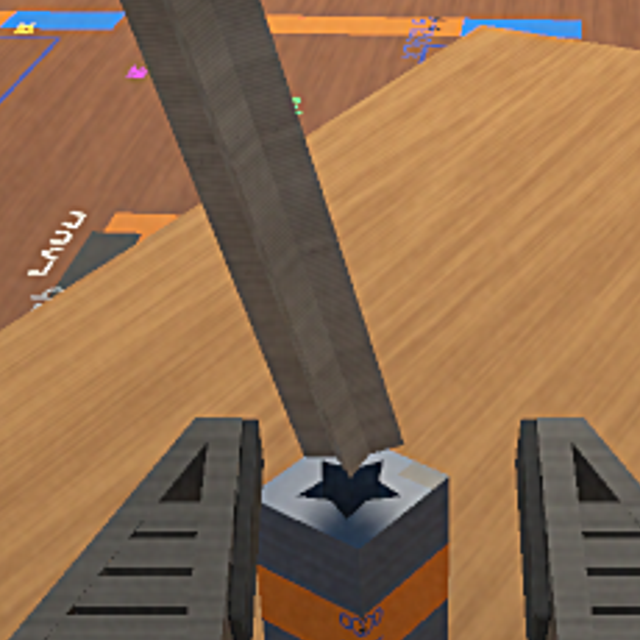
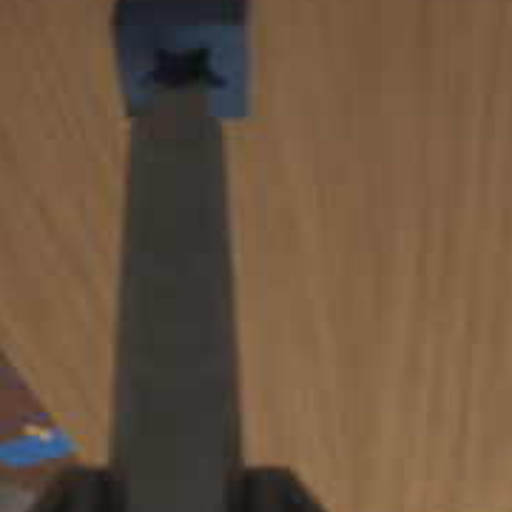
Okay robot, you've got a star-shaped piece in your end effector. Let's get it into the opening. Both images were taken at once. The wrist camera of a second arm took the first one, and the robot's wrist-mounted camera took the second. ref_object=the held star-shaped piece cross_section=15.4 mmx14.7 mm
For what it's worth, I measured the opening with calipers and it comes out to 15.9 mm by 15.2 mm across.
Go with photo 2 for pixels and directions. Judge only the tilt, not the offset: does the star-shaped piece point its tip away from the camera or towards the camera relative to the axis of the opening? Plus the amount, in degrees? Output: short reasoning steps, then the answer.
Tip at x=176, y=112
50 mm back along its center line: x=176, y=317
If it were straight, that would be at x=153, y=377
The difference has a component of 49.9 px towards the camera
At about 3.85 px/mm, that's 49.9 / 3.85 = 13.0 mm
Its back end leans asin(13.0 / 50) = 15° that way, so its tip points away from the camera
=> 15° away

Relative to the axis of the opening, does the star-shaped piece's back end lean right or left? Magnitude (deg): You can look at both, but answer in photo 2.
3° right

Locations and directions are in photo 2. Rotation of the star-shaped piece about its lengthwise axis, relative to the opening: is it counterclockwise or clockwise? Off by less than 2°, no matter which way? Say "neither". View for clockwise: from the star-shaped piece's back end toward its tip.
Clockwise

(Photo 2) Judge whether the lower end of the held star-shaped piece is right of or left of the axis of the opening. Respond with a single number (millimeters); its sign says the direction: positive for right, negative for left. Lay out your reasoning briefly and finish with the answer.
Tip at x=176, y=112, opening at x=182, y=74
Gap along the axis ≈ 7.9 mm
Pushed straight in, it lands at x=179, y=79
Its miss has a component of 2.8 px left
Scale that way ≈ 6.05 px/mm
Offset = 2.8 / 6.05 = 0.5 mm
=> -0.5
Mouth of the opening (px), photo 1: x=349, y=485
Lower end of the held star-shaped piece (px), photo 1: x=356, y=441
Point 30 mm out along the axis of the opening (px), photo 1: x=341, y=311
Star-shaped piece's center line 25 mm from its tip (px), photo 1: x=309, y=311
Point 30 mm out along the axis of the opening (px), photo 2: x=170, y=211
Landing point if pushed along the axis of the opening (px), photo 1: x=358, y=483

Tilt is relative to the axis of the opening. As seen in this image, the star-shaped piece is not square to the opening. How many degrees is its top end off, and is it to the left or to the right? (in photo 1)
13 degrees, to the left

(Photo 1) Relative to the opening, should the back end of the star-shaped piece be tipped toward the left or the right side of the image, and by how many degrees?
Toward the right side, 13 degrees
